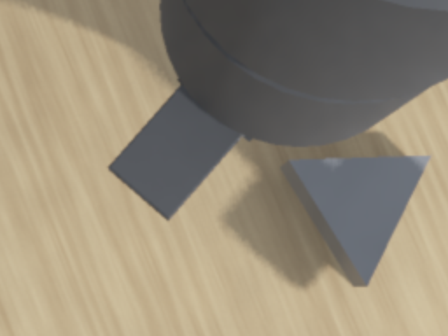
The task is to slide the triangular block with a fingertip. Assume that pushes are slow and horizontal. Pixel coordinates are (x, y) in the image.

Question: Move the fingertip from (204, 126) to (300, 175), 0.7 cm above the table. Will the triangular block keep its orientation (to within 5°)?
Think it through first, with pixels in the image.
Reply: In the image, it goes mostly right.
The center of mass is at (355, 203).
The push's line passes through the center of mass.
Pushing right, through the center of mass, slides it with almost no turn.
Answer: Yes
